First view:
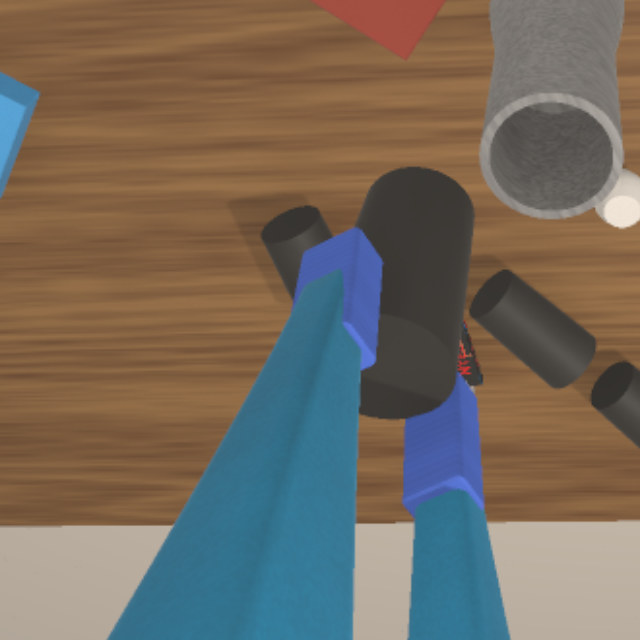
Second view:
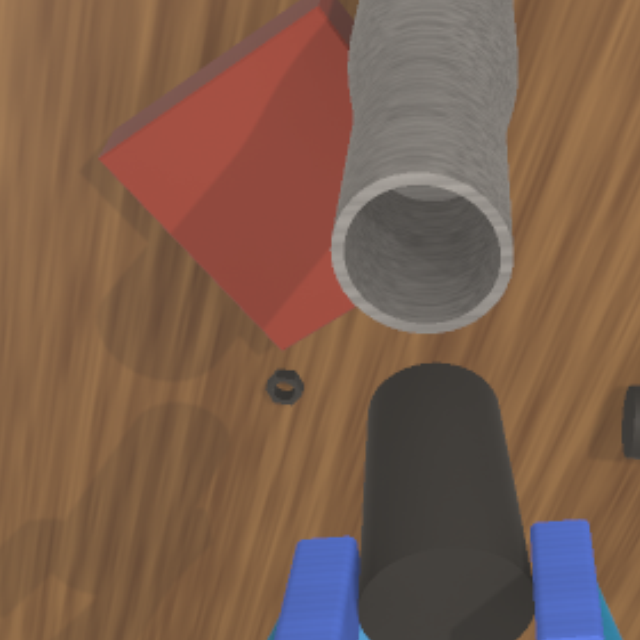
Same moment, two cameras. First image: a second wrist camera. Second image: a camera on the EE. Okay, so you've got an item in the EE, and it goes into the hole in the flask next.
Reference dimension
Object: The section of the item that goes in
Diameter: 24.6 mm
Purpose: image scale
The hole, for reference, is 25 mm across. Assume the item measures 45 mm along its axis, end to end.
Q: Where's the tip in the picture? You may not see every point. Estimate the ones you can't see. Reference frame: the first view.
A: (419, 212)
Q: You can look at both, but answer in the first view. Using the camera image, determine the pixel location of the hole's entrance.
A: (551, 158)
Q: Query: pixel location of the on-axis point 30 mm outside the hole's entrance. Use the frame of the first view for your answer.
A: (548, 241)
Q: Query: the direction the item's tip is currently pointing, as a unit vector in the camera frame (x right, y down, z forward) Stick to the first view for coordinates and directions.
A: [0.07, -0.64, 0.77]
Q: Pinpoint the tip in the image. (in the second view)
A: (434, 415)
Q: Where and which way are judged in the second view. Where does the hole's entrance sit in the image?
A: (423, 257)
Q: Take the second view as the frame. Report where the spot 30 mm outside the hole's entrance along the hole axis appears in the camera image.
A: (416, 361)
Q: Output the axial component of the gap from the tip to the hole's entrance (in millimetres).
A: 2.9
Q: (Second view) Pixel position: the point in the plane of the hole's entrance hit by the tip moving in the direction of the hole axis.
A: (434, 405)
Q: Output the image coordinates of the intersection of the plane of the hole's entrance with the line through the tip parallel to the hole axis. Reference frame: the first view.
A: (421, 205)
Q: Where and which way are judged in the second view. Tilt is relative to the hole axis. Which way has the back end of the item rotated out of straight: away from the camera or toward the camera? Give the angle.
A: Away from the camera, 3°
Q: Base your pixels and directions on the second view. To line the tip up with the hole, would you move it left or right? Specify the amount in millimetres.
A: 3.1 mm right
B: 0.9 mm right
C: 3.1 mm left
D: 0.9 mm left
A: C
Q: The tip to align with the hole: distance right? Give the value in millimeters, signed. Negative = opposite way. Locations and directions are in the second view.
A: -3.1
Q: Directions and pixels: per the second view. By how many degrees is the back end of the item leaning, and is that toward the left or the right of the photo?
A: 4°, toward the right.
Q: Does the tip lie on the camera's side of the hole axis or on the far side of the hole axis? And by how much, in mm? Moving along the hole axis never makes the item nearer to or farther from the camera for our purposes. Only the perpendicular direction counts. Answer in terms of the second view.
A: 29.2 mm to the far side
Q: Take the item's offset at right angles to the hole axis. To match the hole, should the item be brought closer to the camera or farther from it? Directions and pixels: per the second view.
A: Closer
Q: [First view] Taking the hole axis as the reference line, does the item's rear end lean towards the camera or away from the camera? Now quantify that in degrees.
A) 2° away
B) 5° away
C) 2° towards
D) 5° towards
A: B
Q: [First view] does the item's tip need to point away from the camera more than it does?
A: yes
